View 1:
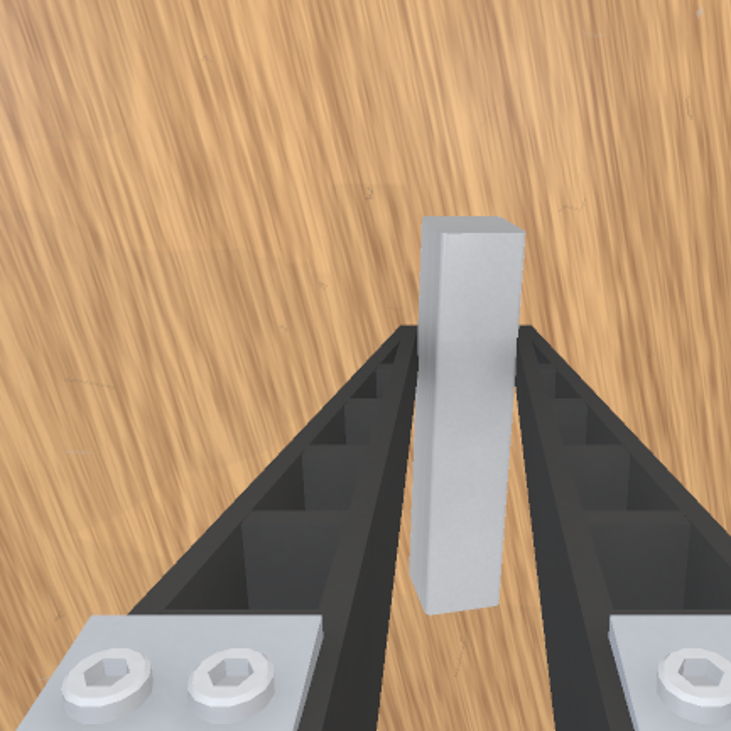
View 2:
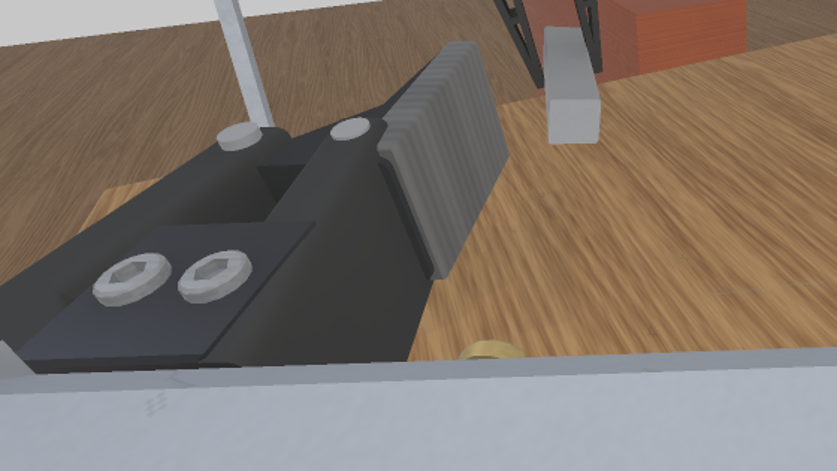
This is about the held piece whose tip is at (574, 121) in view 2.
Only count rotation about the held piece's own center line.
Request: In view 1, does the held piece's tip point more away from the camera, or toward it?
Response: Away

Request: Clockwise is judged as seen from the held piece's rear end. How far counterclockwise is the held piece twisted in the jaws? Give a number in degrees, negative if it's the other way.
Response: 16.7

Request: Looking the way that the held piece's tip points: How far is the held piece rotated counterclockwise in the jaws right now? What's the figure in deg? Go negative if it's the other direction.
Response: 16.7

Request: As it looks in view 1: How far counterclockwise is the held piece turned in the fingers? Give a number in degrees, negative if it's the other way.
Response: 16.7
